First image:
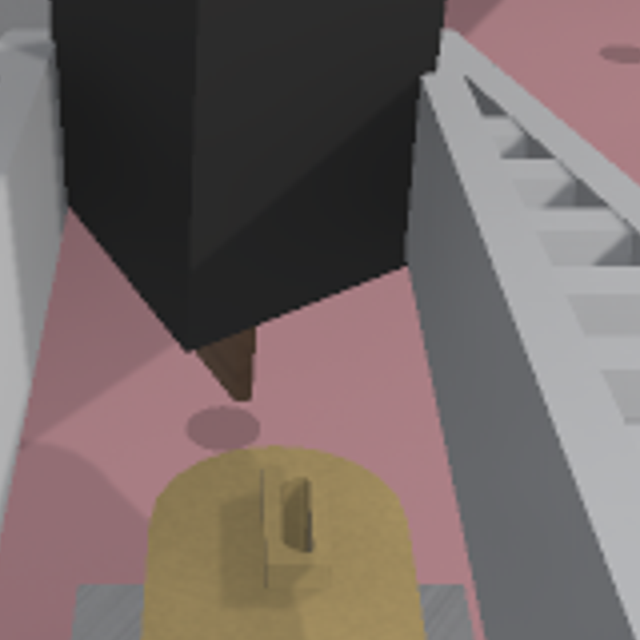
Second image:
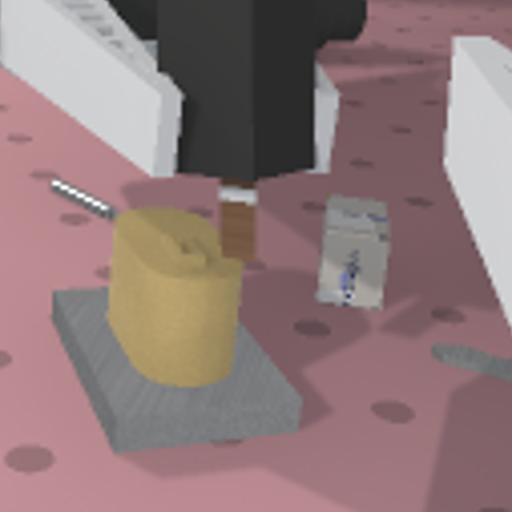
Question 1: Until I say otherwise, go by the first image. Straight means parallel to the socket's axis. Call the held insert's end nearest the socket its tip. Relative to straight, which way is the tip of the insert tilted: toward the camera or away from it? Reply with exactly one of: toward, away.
away
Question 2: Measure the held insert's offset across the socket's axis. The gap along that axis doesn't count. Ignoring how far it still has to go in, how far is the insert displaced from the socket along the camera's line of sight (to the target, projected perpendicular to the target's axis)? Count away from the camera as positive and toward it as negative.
+14.4 mm
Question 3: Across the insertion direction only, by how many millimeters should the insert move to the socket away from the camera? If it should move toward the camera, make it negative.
-14.4 mm
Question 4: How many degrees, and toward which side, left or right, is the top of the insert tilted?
3 degrees, right
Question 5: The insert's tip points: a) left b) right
a
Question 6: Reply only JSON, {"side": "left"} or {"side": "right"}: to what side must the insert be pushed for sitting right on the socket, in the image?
{"side": "right"}
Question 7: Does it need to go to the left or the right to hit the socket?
right
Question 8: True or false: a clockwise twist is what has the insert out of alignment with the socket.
False
